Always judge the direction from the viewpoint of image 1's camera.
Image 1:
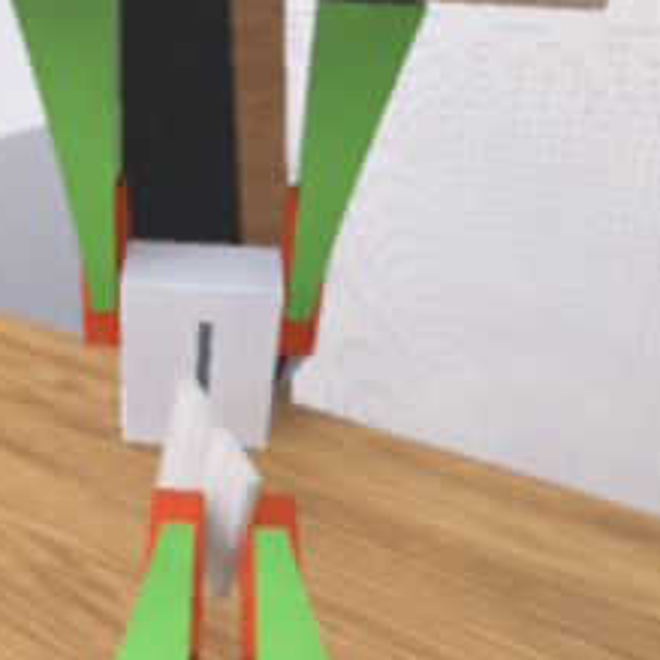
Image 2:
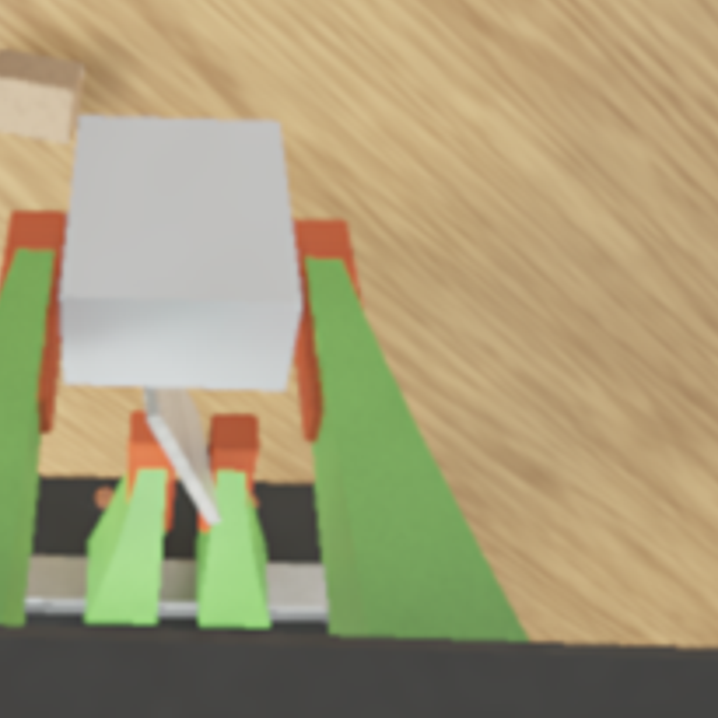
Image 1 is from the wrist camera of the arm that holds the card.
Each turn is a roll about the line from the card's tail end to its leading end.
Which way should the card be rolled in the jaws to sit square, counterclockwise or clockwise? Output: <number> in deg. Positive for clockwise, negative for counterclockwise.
-8
